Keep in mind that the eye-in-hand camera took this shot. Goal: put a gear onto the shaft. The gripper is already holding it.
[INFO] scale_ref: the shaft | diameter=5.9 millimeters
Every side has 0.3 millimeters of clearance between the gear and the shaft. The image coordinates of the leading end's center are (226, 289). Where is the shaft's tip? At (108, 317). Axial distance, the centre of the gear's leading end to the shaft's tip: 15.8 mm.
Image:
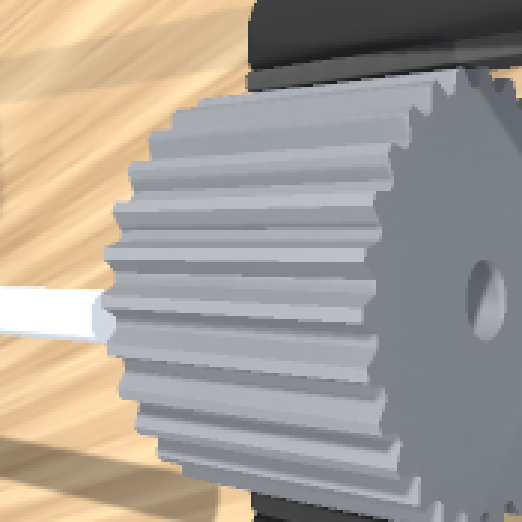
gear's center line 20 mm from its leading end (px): (480, 299)
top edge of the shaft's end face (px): (109, 290)
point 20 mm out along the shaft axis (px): (295, 328)
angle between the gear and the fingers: 6°
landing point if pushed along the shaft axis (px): (85, 285)

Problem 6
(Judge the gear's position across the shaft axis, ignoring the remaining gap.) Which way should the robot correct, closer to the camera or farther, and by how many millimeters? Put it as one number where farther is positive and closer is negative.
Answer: +4 mm

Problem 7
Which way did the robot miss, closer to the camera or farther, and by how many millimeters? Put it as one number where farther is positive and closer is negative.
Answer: -4 mm

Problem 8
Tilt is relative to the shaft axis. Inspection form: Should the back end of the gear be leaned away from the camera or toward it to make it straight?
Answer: The back end should be leaned 2° toward the camera.

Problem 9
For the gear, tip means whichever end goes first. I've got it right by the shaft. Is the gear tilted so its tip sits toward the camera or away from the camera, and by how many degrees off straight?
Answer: Tip toward the camera, 2°
